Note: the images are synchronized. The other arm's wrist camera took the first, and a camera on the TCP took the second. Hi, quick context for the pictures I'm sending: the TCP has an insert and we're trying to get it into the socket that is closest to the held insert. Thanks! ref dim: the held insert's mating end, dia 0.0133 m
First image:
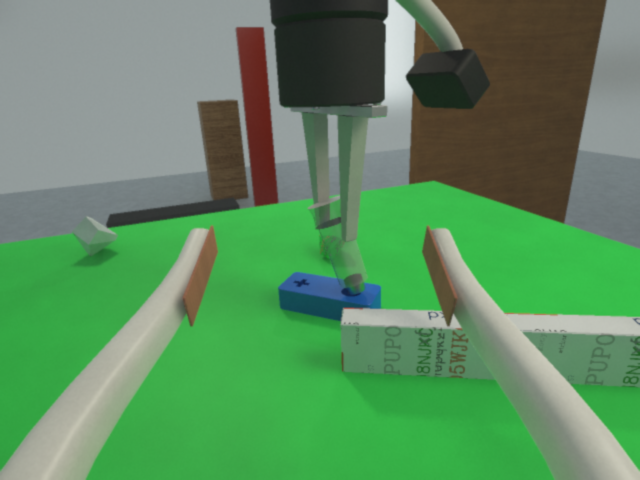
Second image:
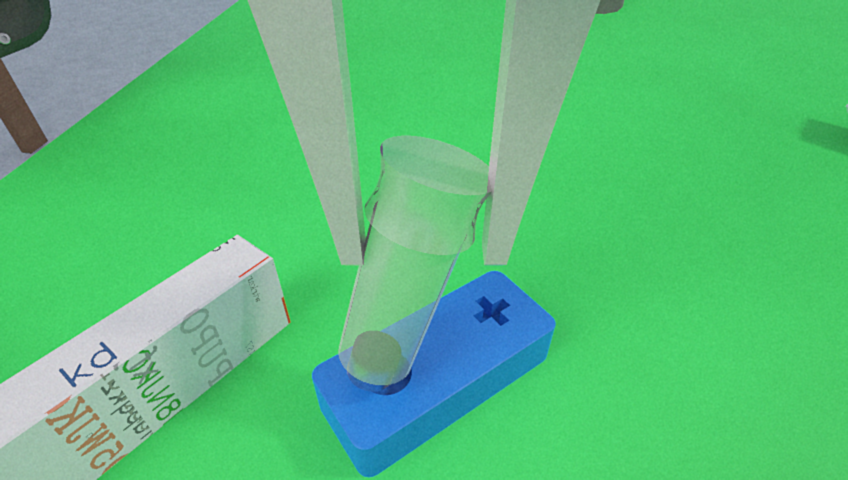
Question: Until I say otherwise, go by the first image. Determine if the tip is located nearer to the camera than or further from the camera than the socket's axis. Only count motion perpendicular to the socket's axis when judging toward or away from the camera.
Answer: Nearer
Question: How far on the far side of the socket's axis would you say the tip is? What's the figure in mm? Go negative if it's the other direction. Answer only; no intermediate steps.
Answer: -3
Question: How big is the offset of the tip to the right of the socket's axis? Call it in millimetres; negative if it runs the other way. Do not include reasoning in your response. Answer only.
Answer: +4
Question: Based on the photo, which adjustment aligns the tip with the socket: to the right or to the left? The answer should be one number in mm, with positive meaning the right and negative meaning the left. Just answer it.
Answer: -4
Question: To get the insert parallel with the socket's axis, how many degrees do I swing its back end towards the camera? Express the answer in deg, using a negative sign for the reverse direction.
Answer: +8
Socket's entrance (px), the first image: (351, 291)
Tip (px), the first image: (357, 290)
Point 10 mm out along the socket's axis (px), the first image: (351, 279)
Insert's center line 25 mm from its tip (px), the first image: (345, 258)
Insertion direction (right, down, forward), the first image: [0.04, 0.93, 0.37]
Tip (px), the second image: (369, 373)
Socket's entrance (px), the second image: (386, 372)
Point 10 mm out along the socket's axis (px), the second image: (384, 352)
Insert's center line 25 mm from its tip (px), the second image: (391, 307)
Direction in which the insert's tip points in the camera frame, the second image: [-0.28, 0.81, 0.51]
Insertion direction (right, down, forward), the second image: [0.00, 0.74, 0.68]
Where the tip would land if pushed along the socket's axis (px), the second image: (370, 378)
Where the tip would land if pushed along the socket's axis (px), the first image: (357, 293)
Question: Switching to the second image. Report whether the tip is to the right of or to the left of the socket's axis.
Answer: Left
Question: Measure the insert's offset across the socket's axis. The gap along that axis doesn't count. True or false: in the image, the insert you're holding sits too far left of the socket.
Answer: True
